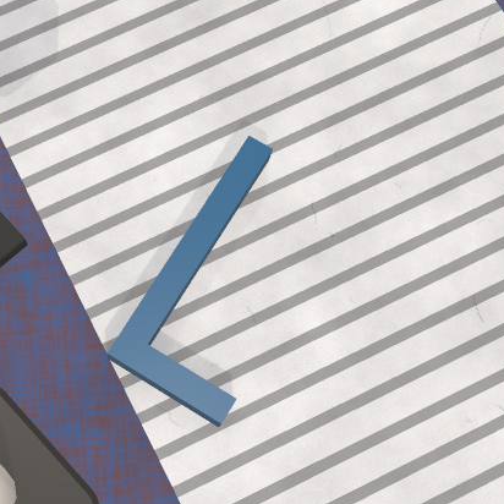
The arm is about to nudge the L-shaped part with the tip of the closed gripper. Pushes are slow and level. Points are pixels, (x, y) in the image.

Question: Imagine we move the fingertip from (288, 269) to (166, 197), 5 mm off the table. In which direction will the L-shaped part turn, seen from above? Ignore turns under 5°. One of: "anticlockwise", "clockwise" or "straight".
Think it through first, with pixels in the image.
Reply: In the image, it goes mostly left.
The center of mass is at (189, 287).
The push's line passes above the center of mass.
Pushing left, above the center of mass, turns it counterclockwise.
Answer: anticlockwise
